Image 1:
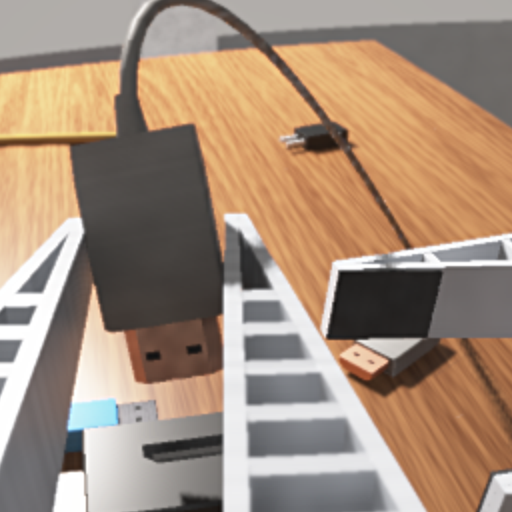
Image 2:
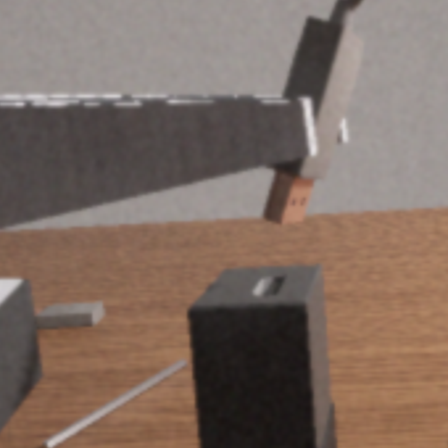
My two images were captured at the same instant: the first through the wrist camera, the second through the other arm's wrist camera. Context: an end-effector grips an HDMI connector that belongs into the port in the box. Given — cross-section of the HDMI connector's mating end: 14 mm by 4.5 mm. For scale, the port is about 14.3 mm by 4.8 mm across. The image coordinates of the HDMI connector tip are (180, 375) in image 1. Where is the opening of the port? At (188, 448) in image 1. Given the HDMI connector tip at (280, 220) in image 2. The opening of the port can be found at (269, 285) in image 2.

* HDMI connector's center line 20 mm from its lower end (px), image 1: (154, 245)
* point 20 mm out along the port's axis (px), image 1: (178, 345)
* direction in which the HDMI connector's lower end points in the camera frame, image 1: [0.18, 0.97, 0.13]
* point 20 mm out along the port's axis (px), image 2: (261, 180)
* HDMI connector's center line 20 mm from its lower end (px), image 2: (311, 116)
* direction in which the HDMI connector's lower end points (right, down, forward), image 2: [-0.29, 0.96, 0.05]
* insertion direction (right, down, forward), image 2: [0.06, 0.99, 0.13]
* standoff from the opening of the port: 12.4 mm
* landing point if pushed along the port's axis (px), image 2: (285, 285)
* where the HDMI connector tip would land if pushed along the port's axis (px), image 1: (186, 436)
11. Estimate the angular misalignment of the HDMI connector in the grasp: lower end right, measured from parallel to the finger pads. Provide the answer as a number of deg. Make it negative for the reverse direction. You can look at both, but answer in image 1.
8.9
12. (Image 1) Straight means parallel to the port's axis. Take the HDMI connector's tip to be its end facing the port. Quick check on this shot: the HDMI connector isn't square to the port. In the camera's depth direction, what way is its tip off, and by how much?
Toward the camera, 19.7°
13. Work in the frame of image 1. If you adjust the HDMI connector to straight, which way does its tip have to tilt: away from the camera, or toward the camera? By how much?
Away from the camera, 19.7 degrees
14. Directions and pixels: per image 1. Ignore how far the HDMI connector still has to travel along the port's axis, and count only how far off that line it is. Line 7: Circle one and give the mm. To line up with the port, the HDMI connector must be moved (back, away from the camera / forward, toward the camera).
Forward, toward the camera, 3.0 mm
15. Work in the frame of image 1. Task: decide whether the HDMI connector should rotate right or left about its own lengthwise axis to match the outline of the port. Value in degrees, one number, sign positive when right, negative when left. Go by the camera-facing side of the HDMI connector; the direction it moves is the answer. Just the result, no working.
9.8
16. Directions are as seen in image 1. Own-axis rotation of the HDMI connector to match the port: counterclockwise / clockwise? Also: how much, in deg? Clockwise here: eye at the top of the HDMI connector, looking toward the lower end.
9.8° counterclockwise
